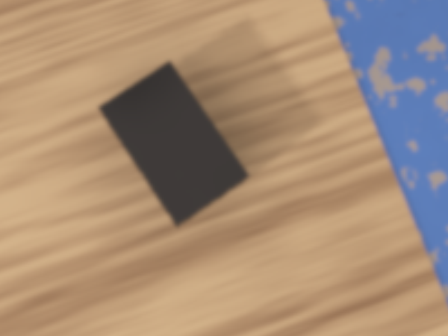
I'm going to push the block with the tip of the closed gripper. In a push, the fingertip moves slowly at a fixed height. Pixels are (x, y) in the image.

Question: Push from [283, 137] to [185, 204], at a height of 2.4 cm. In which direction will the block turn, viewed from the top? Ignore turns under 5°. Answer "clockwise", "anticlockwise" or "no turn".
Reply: clockwise
